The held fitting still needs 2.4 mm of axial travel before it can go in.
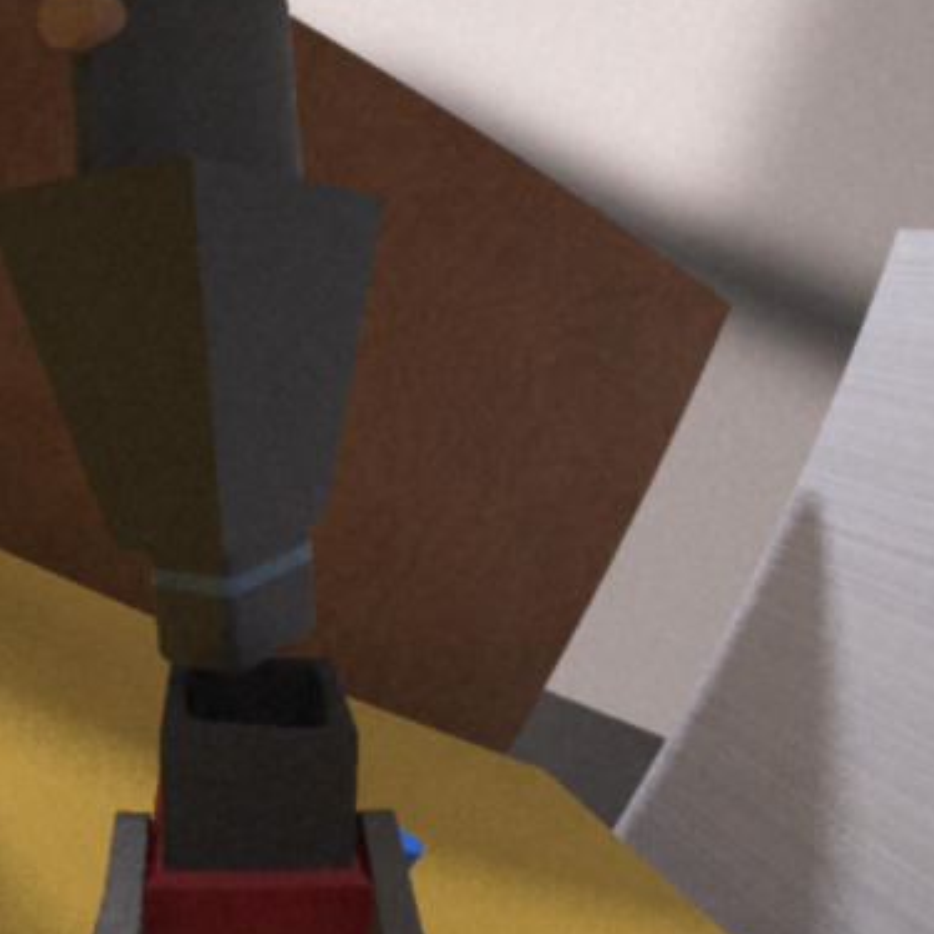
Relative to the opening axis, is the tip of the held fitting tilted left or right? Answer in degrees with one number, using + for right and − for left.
3.9

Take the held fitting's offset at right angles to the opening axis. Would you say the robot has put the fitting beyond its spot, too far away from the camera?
Yes

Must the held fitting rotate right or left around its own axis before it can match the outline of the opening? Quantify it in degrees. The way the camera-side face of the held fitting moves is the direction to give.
Right, 30.6 deg

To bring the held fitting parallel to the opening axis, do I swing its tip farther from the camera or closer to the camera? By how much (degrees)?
Closer, 1.0 deg

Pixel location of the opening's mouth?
[254, 692]

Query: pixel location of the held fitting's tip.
[234, 646]

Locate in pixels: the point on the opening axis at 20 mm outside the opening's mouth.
[255, 479]

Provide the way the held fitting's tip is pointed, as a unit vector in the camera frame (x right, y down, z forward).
[0.07, 1.00, 0.02]

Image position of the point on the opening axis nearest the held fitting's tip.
[254, 668]

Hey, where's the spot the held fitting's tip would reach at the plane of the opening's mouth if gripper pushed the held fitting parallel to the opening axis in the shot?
[233, 669]

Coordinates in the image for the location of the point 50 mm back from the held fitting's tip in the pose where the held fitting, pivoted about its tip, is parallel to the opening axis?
[234, 139]
